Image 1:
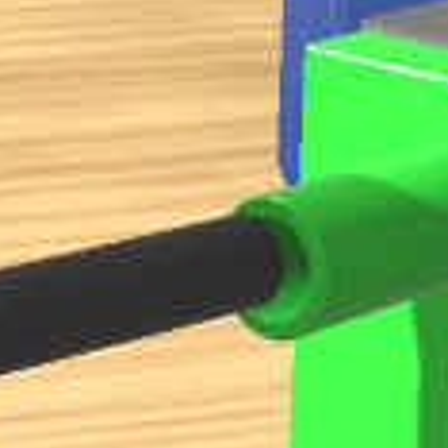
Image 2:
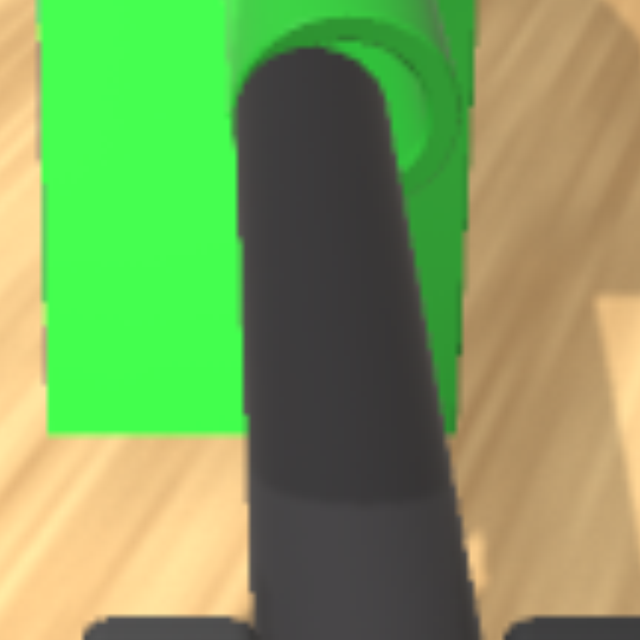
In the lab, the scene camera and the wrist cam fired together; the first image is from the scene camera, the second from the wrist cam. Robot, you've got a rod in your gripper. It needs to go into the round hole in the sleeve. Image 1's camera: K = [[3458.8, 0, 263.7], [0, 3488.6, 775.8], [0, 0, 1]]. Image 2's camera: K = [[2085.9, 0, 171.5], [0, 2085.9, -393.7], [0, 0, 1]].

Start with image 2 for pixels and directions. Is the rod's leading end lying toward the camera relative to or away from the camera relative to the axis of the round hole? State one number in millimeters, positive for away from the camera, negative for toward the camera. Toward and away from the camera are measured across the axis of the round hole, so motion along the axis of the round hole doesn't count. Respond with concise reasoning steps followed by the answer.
Image 2: leading end at (311, 116), round hole at (346, 116)
Image 1: leading end at (247, 261), round hole at (270, 269)
Let g be the gap along the axis, d the offset away from image 2's camera, and s the offset to the right in image 2
s ≈ -2.9 mm
In image 2 it looks -0.4 mm out along the axis: 0.52 g + 0.86 d + 0.01 s = -0.4
In image 1 it looks -2.0 mm across the axis (down is positive): 0.95 d + 0.3 s = -2.0
Solving: g = 1.3 mm, d = -1.2 mm
So: -1.2
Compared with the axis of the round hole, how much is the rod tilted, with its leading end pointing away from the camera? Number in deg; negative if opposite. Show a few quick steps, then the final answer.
If it were straight, the rod would be seen about 31° from end-on
It's seen about 29° from end-on
Its rear end leans 31 - 29 = 2° toward the camera, so its leading end points away from the camera
So: 2
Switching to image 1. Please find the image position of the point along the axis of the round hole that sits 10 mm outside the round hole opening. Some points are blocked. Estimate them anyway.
(222, 284)
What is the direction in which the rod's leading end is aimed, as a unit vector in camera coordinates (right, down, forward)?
[0.65, -0.27, 0.71]
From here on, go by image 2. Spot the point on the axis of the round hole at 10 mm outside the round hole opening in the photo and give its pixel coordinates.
(356, 182)
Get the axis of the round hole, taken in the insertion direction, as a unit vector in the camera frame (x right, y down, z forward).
[0.00, -0.29, 0.96]
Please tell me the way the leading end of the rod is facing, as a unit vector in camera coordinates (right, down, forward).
[0.01, -0.26, 0.97]
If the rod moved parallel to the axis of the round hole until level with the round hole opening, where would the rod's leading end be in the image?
(310, 108)
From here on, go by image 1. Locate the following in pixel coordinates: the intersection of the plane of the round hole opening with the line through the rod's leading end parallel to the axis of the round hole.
(253, 259)
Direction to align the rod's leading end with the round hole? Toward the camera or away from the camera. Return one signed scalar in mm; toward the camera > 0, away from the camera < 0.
2.4
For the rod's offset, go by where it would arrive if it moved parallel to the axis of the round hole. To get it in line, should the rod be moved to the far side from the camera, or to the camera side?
To the camera side, 2.4 mm.
